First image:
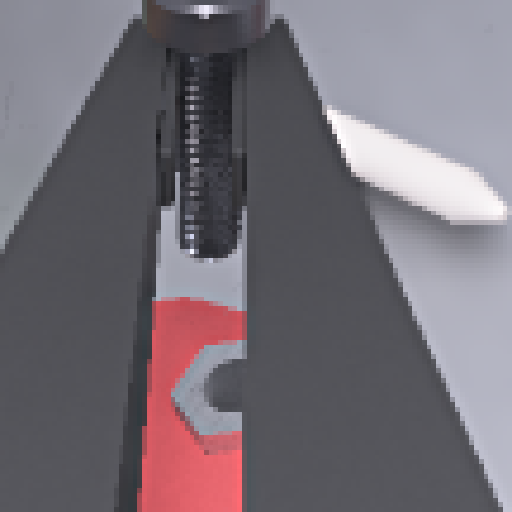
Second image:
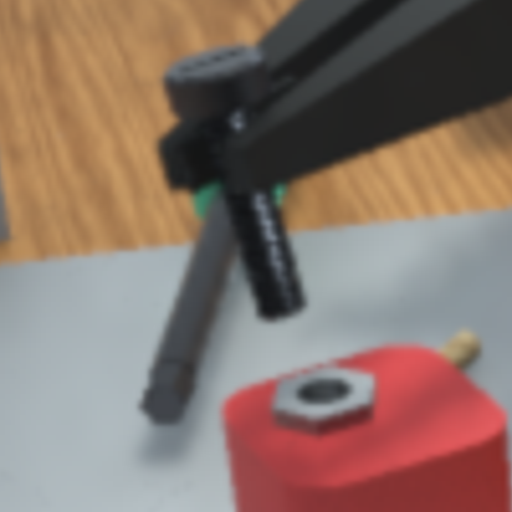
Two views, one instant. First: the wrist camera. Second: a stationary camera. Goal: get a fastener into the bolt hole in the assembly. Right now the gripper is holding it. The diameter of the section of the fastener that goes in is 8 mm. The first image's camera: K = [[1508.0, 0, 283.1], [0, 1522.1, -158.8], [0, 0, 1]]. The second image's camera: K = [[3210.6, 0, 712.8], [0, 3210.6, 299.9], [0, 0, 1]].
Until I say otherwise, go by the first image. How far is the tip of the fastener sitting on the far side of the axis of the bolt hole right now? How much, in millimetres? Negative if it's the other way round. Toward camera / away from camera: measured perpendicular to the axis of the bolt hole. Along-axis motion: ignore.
7

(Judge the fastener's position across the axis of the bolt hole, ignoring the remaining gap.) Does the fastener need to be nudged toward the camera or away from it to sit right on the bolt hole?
Toward it

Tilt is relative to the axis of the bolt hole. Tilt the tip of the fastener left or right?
Right

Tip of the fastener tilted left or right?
Left
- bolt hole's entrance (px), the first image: [235, 384]
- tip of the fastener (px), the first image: [209, 241]
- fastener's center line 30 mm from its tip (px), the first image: [208, 42]
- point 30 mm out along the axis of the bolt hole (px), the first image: [190, 201]
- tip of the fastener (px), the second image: [282, 311]
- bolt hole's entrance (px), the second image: [323, 391]
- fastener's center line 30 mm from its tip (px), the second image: [228, 122]
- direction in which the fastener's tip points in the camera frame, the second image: [0.21, 0.91, 0.35]
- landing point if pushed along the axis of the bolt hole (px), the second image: [295, 413]
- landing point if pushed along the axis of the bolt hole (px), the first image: [234, 340]

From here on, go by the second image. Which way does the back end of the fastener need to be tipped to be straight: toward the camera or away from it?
The back end needs to be tipped toward the camera.
